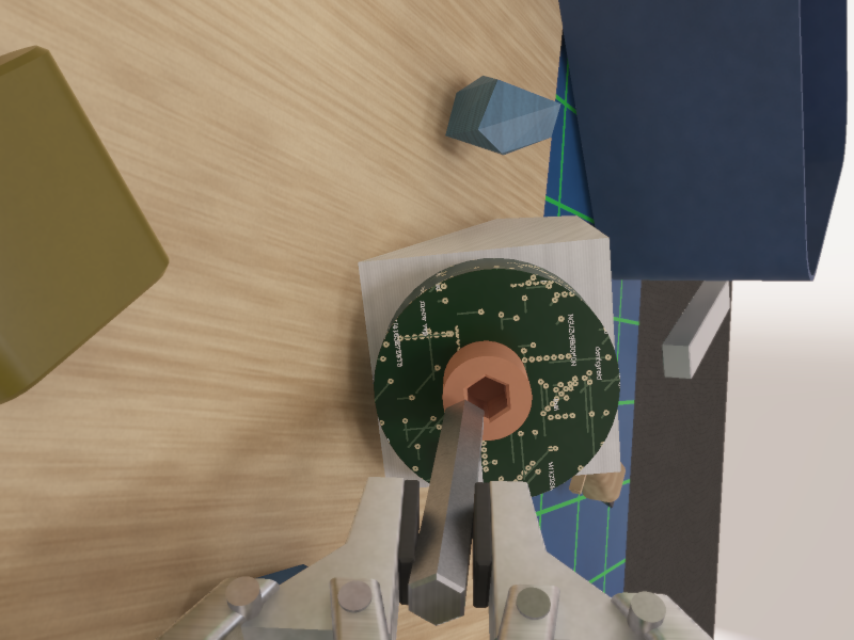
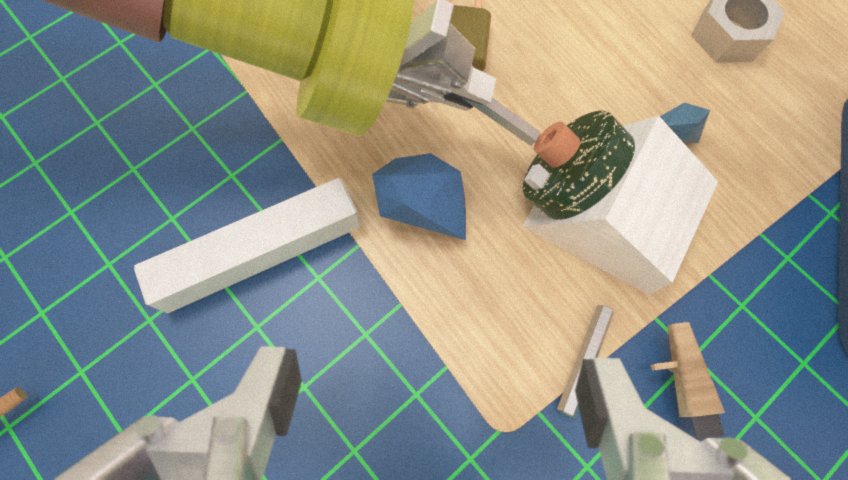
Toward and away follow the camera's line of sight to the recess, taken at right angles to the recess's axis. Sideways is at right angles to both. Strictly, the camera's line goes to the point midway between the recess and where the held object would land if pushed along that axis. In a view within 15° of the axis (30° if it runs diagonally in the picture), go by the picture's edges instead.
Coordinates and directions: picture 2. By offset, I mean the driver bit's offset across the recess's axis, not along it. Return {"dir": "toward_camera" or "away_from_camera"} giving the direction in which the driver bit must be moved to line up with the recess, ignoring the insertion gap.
{"dir": "toward_camera"}
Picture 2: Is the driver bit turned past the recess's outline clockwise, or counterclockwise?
clockwise
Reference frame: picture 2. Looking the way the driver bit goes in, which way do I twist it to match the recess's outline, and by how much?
Counterclockwise, 7°
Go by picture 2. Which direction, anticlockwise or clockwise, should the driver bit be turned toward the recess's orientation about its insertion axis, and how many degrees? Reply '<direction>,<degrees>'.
anticlockwise,7
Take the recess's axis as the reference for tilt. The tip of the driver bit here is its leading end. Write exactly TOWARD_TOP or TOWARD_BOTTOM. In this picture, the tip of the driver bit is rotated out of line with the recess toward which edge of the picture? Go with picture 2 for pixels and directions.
TOWARD_TOP
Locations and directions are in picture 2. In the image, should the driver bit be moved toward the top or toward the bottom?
Top
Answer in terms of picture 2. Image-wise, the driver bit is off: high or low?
Low
